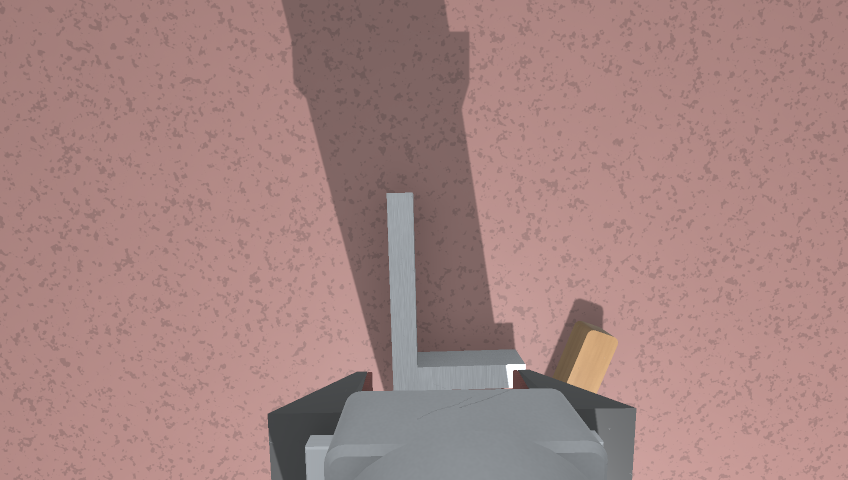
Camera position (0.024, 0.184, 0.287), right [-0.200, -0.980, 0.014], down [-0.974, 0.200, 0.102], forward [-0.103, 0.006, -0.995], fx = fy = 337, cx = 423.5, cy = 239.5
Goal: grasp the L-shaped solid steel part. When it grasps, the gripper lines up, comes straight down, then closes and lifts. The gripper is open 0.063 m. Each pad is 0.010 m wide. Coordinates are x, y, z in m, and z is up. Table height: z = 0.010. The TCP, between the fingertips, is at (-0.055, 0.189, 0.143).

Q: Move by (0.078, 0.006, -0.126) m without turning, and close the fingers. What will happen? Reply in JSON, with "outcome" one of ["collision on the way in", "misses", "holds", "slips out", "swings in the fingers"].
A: {"outcome": "swings in the fingers"}

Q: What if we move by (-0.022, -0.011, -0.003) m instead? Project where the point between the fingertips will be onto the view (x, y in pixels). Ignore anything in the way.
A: (475, 416)

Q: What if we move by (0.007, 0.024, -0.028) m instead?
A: (392, 350)

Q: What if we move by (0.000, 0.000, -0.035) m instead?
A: (438, 348)
